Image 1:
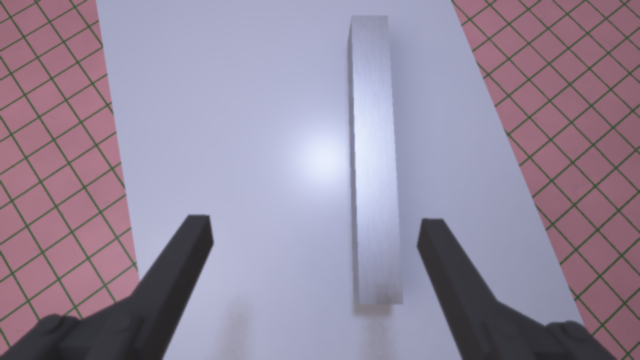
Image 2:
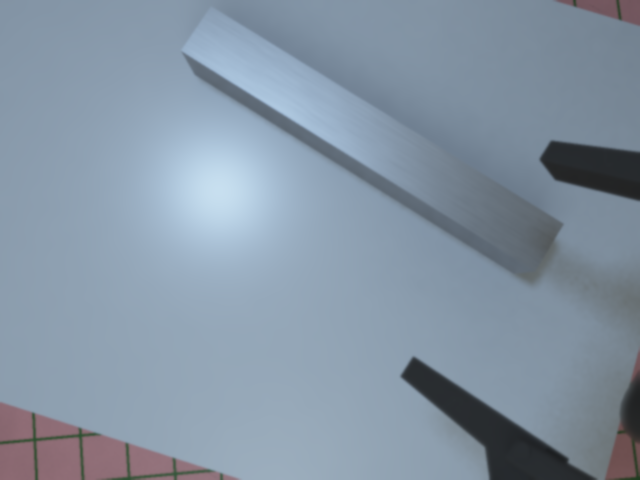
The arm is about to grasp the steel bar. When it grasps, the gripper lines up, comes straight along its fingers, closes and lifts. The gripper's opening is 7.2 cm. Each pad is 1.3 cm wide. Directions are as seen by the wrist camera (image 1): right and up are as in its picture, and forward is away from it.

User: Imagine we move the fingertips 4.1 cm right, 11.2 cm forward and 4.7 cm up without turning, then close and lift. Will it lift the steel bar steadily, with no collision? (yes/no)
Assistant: yes
